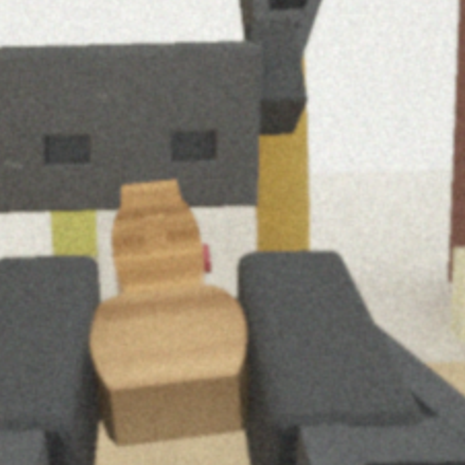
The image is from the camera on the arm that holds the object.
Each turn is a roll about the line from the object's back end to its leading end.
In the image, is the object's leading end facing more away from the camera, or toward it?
Away
